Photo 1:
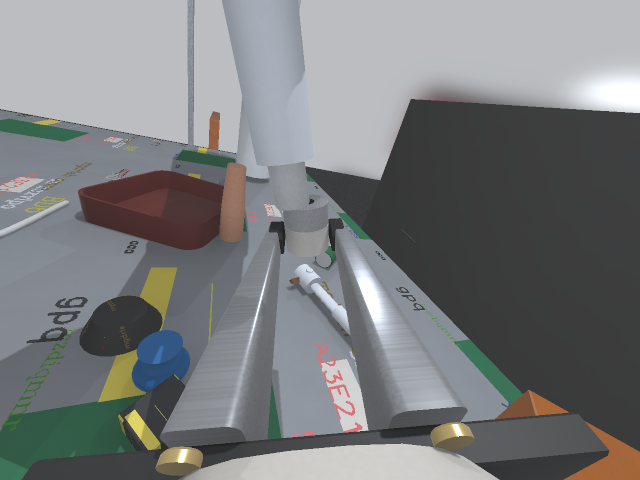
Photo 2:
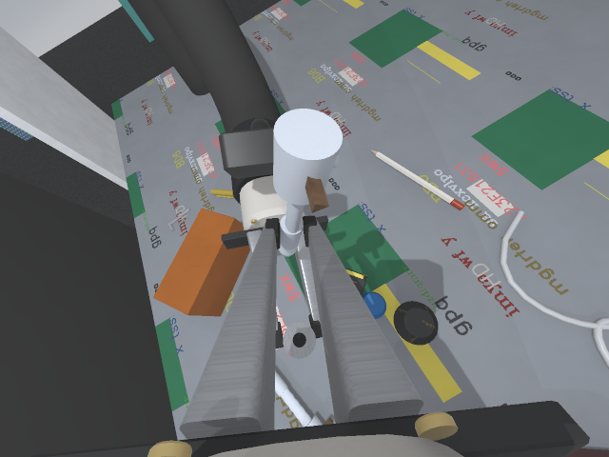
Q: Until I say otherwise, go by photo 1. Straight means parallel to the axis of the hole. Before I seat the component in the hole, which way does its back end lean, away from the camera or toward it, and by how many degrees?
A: Away from the camera, by 2 degrees.
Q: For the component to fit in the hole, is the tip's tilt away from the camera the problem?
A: No
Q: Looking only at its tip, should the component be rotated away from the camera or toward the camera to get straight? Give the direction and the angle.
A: Away from the camera, 2°
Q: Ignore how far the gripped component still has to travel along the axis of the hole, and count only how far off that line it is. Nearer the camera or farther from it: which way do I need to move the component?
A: Farther from it.
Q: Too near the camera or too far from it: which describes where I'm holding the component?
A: Too near the camera.
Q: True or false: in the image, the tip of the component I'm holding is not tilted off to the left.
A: True
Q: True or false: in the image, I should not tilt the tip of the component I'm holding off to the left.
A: False
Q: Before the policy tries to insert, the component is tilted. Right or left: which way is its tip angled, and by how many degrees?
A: Right, 4 degrees
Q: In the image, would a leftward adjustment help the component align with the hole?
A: No
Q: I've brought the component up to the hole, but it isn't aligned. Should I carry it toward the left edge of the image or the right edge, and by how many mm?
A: The right edge, 3.8 mm
